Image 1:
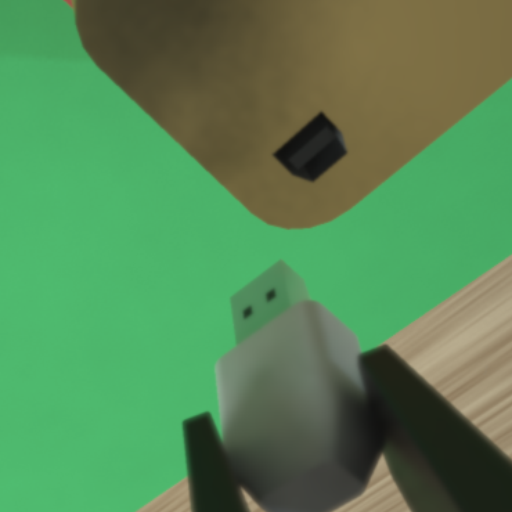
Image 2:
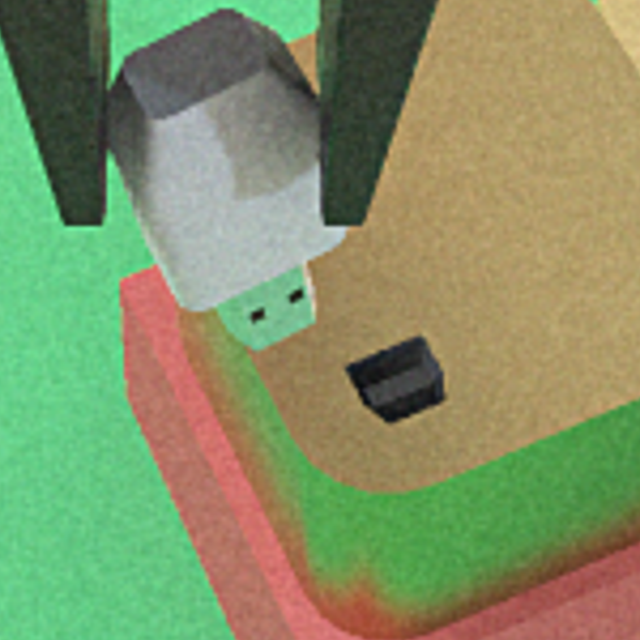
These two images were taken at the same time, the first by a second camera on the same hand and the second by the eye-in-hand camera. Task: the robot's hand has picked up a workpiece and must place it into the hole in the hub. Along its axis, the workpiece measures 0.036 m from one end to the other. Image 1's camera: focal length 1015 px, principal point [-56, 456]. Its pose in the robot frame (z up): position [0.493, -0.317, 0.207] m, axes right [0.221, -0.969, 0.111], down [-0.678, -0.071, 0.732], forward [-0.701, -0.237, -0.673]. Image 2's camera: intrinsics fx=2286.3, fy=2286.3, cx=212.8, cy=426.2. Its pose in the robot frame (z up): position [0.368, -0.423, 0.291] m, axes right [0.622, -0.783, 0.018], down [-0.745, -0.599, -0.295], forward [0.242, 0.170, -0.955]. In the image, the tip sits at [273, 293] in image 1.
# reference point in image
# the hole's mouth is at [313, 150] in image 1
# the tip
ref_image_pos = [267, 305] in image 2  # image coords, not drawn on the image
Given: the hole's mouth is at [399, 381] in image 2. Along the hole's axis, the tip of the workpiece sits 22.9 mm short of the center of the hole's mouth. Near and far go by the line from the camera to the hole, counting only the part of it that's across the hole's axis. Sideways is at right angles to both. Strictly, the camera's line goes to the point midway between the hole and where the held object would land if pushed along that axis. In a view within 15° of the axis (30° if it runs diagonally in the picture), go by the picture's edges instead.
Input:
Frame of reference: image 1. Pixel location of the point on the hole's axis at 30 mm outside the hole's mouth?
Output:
[373, 255]
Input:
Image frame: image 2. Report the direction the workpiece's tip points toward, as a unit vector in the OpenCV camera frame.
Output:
[0.17, 0.43, 0.89]
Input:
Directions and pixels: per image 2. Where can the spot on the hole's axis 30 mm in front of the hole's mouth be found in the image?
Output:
[402, 204]
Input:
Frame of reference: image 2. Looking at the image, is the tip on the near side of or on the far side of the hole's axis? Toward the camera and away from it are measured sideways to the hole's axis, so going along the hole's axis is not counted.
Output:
Near side
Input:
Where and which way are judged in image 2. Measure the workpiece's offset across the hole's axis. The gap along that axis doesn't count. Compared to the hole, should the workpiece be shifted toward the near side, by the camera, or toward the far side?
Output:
Toward the far side, 5 mm.
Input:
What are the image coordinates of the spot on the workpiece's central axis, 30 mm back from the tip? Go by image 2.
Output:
[207, 109]
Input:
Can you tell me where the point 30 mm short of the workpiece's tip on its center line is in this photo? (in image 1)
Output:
[304, 456]
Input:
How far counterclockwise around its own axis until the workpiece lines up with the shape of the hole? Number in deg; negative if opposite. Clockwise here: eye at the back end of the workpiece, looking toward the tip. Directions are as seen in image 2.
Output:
-1.3
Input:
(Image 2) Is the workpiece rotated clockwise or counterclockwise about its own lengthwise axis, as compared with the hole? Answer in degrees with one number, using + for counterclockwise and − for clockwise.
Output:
1.3
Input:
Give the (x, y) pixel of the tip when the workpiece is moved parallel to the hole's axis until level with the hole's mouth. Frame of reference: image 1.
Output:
[241, 212]
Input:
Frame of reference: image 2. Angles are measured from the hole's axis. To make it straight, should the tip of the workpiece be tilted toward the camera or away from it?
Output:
The tip should be tilted 2.3° toward the camera.
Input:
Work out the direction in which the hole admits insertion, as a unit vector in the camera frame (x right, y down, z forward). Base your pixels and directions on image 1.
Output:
[0.05, -0.64, 0.77]
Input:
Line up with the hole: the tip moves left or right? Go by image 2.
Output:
Right
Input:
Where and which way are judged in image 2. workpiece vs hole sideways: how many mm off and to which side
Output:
11 mm, left
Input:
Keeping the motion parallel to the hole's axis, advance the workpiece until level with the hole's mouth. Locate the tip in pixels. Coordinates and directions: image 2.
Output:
[278, 432]
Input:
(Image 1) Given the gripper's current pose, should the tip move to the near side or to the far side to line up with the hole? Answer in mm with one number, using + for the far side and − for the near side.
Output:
-4
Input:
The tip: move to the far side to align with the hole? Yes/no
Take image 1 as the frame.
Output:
No
